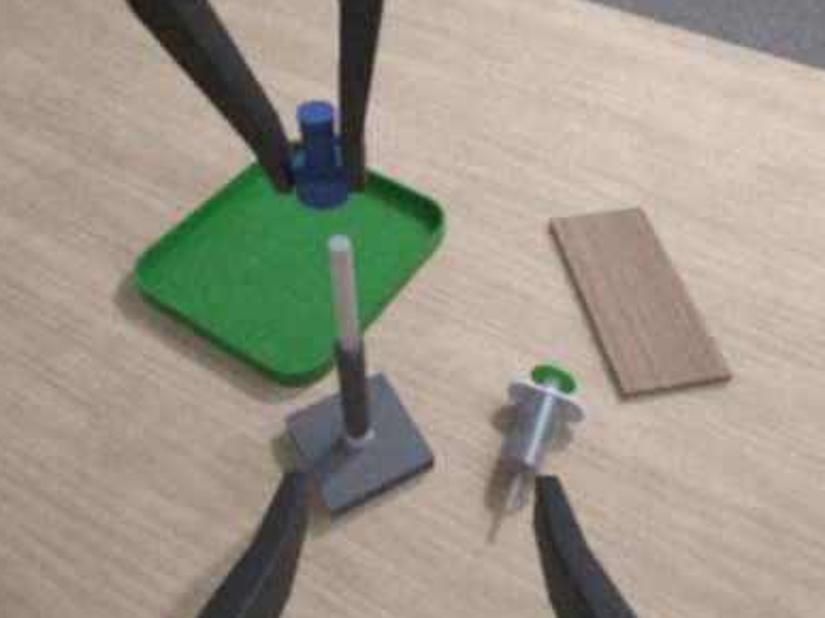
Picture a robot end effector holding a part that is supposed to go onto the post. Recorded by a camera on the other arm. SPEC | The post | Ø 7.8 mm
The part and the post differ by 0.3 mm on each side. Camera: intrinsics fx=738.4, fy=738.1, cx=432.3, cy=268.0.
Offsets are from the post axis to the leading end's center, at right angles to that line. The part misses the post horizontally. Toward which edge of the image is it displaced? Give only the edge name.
left

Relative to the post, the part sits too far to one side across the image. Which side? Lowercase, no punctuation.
left
